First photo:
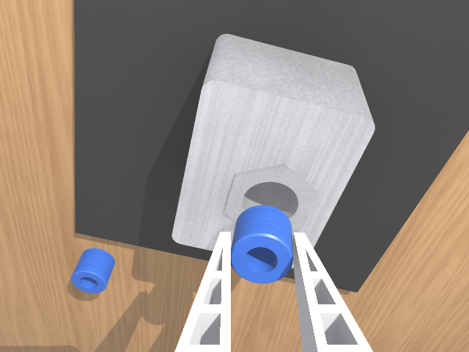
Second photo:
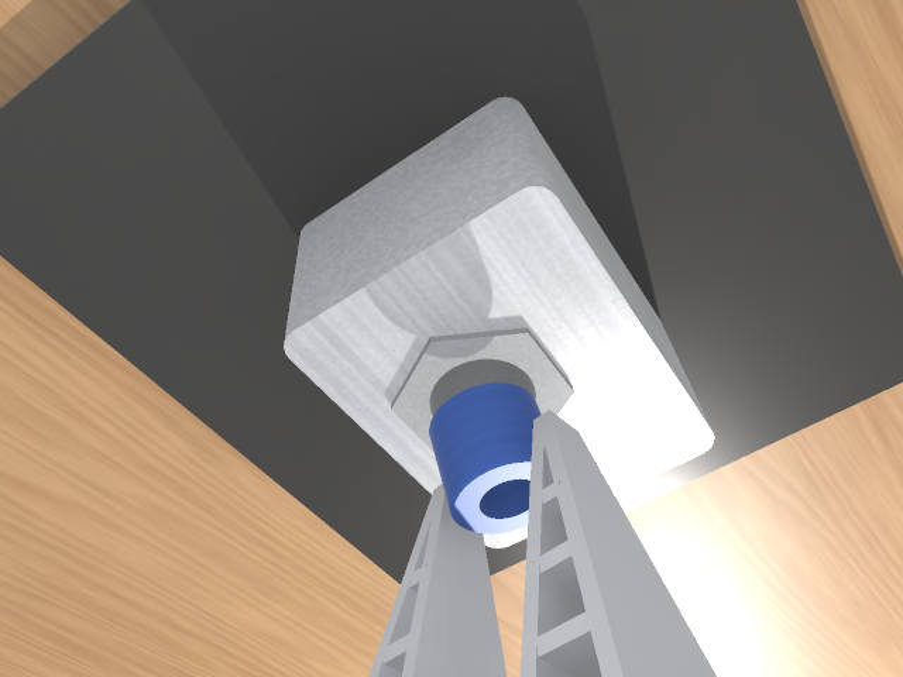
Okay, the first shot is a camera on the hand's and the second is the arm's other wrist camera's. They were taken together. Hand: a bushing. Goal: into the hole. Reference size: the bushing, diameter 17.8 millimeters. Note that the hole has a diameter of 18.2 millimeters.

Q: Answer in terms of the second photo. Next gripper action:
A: Tilt the bushing's back end 8° to the left and 7° nearer to the camera, pivoting on its leading end. Move the bushing 3.4 mm further from the camera. Then push it straight in.
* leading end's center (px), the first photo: [263, 229]
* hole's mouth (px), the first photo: [270, 203]
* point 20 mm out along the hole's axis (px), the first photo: [269, 250]
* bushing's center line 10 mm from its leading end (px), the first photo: [261, 249]
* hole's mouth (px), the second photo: [482, 400]
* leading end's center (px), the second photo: [484, 422]
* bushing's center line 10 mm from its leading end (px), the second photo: [500, 471]
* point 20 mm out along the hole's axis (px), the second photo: [496, 488]
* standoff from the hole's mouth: 9.0 mm
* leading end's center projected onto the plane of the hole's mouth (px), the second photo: [478, 386]
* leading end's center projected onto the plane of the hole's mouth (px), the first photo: [263, 209]
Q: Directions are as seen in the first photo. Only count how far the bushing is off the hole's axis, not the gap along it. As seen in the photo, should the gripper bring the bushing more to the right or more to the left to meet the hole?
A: It should bring it more to the right.
